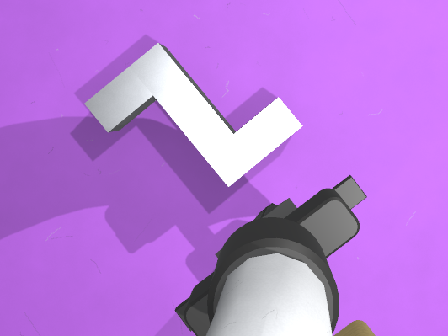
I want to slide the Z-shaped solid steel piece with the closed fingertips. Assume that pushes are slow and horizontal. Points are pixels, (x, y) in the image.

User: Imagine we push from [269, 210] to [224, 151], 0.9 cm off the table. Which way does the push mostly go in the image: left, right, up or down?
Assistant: up

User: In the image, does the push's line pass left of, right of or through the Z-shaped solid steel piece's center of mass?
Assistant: Through it

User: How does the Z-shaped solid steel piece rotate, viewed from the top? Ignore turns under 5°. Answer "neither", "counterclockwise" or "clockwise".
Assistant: neither
